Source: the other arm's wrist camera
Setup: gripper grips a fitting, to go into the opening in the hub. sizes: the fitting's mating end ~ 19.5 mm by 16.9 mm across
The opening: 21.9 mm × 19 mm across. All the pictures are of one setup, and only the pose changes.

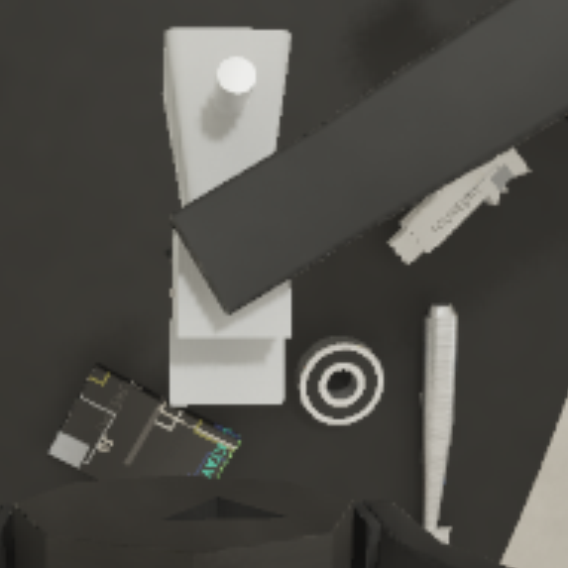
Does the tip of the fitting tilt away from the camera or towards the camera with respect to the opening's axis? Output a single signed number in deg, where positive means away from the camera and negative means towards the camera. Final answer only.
0
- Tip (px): (223, 402)
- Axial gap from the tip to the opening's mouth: 0.020 m

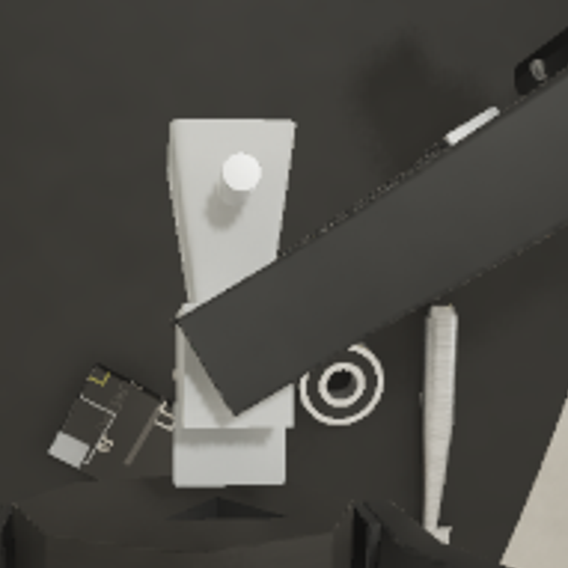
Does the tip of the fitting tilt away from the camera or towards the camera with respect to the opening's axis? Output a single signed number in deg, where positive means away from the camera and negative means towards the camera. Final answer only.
-2
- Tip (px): (227, 480)
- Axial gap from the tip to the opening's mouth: 0.005 m

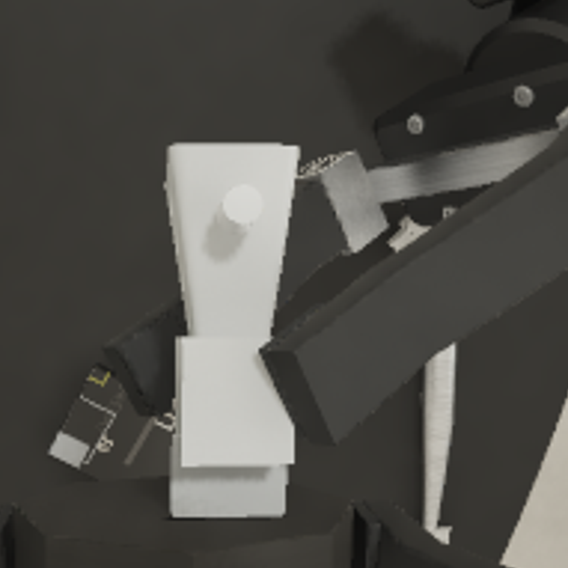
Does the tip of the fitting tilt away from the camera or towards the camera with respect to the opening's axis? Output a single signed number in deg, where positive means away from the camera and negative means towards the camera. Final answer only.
0
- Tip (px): (226, 510)
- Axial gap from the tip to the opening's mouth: 0.000 m

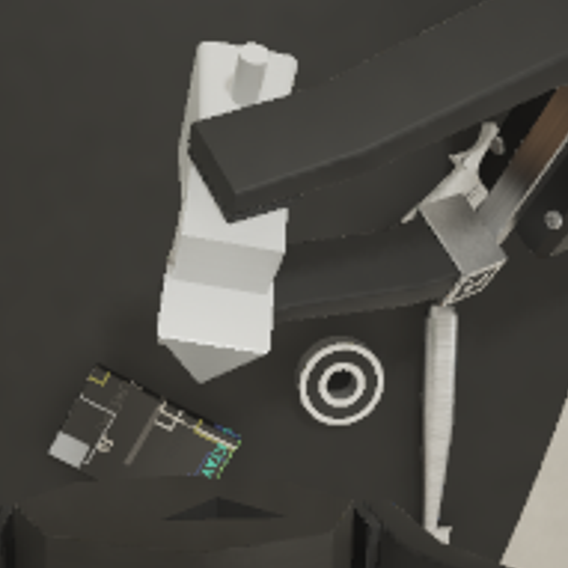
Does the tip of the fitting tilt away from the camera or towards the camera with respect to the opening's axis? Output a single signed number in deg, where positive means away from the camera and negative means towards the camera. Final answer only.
-29
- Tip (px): (208, 358)
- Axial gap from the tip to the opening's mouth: 0.027 m
